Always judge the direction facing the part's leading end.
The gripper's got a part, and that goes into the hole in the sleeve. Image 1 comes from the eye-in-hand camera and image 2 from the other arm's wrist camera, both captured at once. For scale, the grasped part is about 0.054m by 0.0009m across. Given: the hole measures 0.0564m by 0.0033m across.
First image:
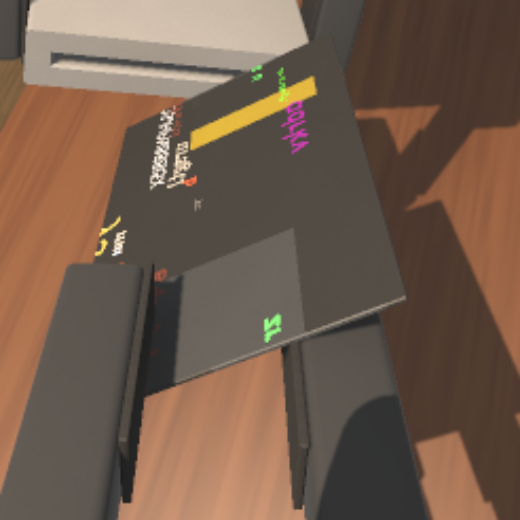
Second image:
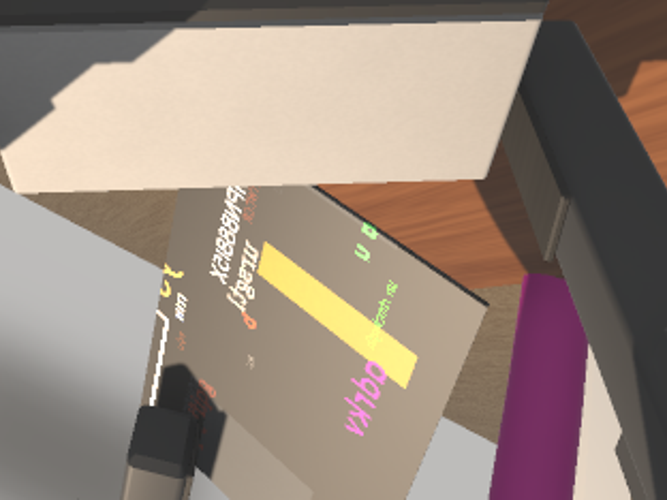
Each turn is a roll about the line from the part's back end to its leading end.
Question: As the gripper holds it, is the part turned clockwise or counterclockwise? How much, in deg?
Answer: Clockwise, 29 degrees

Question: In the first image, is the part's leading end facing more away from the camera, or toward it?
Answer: Away

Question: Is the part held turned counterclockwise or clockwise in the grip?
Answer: Clockwise
